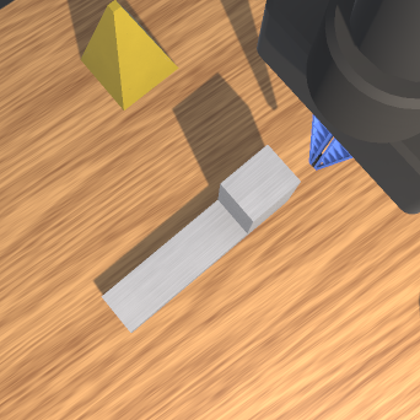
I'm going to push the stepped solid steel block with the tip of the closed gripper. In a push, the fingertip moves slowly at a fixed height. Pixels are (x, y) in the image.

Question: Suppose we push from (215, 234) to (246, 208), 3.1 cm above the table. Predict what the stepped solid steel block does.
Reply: It slides along with almost no turn.
